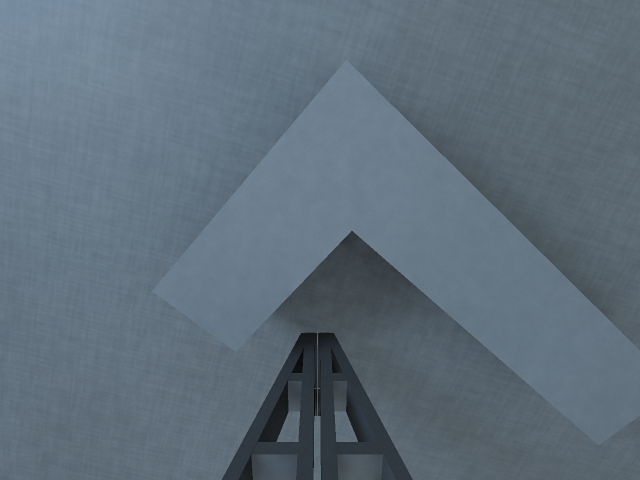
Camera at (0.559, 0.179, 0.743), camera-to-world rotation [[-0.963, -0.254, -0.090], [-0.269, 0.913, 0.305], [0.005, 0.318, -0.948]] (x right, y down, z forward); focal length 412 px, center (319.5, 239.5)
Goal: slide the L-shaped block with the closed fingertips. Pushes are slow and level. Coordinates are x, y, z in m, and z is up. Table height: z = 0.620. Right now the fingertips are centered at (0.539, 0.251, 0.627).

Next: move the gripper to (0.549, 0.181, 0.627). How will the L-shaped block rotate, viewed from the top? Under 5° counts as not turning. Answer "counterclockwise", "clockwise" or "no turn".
clockwise

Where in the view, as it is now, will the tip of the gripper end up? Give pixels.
(350, 119)
